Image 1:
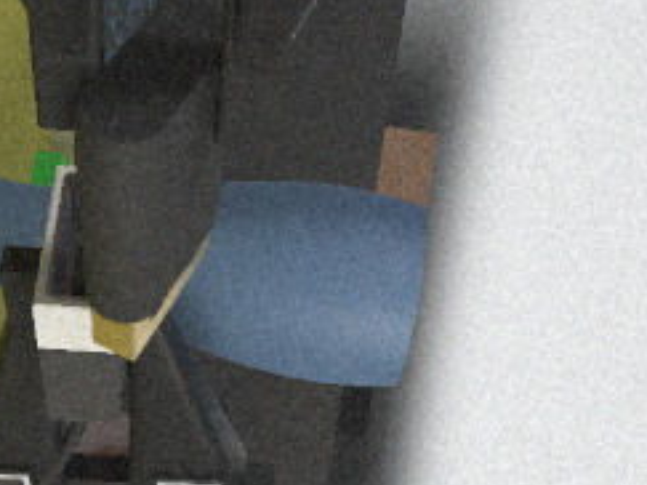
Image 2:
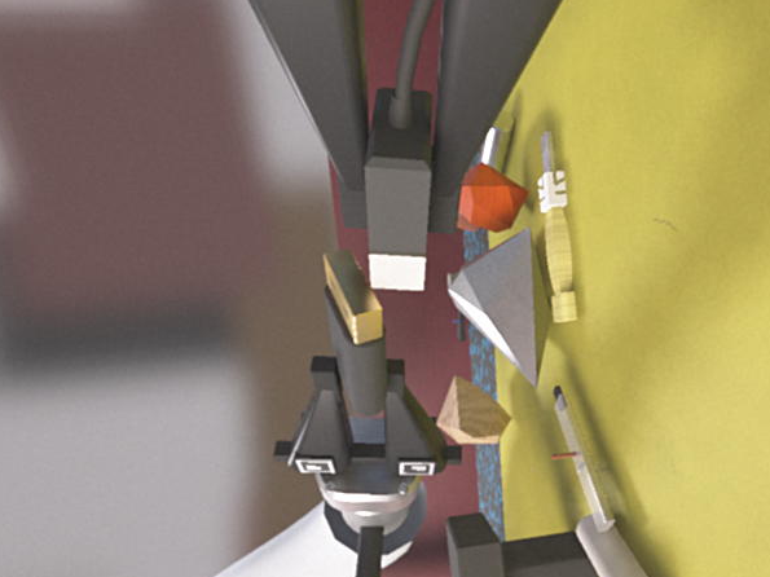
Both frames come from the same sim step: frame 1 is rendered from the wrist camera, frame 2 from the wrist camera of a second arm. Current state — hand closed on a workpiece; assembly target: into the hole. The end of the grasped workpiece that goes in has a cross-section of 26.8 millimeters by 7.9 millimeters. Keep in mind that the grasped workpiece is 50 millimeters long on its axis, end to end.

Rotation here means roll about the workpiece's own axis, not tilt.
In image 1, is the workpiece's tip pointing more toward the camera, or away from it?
away

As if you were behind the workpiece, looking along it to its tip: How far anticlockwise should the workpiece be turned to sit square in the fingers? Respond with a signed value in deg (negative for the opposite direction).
25

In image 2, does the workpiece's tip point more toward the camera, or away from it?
toward
